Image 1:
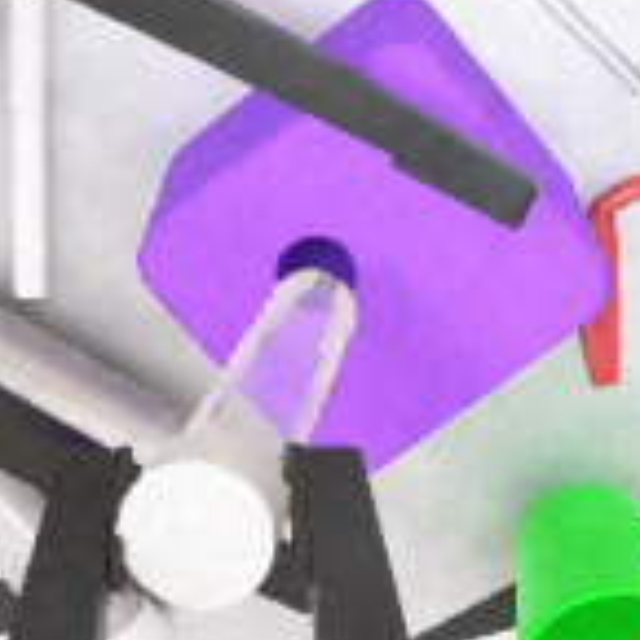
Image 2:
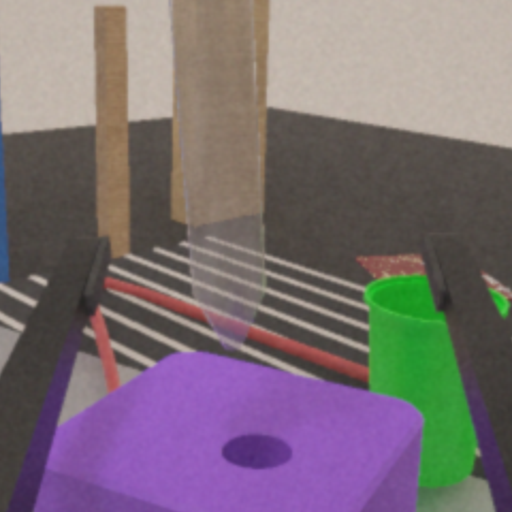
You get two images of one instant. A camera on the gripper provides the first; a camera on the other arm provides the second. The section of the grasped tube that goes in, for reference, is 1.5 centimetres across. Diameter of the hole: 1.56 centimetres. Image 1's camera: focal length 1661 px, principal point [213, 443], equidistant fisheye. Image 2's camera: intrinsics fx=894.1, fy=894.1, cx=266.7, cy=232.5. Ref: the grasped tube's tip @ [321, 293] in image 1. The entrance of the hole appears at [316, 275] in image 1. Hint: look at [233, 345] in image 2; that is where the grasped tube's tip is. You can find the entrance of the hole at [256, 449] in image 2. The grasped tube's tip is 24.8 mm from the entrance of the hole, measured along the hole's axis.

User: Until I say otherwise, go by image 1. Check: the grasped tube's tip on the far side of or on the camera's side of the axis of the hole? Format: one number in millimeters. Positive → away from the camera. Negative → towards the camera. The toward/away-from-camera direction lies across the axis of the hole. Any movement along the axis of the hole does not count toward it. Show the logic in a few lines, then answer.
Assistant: Image 1: tip at [321, 293], hole at [316, 275]
Image 2: tip at [233, 345], hole at [256, 449]
Let g be the gap along the axis, d the offset away from image 1's camera, and s the offset to the right in image 1
s ≈ 1.1 mm
In image 1 it looks 3.3 mm out along the axis: 0.35 g + 0.94 d = 3.3
In image 2 it looks 21.1 mm out along the axis: 0.87 g + 0.18 d + 0.45 s = 21.1
Solving: g = 24.9 mm, d = -5.8 mm
Answer: -5.8
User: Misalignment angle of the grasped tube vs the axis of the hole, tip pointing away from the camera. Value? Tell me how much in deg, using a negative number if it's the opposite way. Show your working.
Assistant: Tip at [321, 293]
50 mm back along its center line: [280, 372]
If it were straight, that would be at [316, 413]
The difference has a component of 36.7 px towards the camera
At about 6.03 px/mm, that's 36.7 / 6.03 = 6.1 mm
Its rear end leans asin(6.1 / 50) = 7° that way, so its tip points away from the camera
Answer: +7
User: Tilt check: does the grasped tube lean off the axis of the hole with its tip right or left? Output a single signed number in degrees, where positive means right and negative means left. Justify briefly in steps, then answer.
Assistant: Tip at [321, 293]
50 mm back along its center line: [280, 372]
If it were straight, that would be at [316, 413]
The difference has a component of 37.3 px left
At about 6.68 px/mm, that's 37.3 / 6.68 = 5.6 mm
Its rear end leans asin(5.6 / 50) = 6° that way, so its tip points right
Answer: +6
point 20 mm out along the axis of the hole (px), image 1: [314, 313]
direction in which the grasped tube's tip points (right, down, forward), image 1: [0.18, -0.32, 0.93]
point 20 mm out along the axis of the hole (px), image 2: [259, 365]
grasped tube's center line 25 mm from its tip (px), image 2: [226, 238]
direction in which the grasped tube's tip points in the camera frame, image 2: [0.04, 0.91, 0.41]
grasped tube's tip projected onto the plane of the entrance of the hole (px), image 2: [230, 450]
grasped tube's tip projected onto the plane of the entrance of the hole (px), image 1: [324, 247]
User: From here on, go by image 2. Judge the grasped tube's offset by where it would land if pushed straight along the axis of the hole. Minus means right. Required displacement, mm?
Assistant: -5.8 mm
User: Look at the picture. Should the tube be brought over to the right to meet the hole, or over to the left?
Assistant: right
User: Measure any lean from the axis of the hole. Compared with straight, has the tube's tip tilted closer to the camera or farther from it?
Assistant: Farther from the camera.
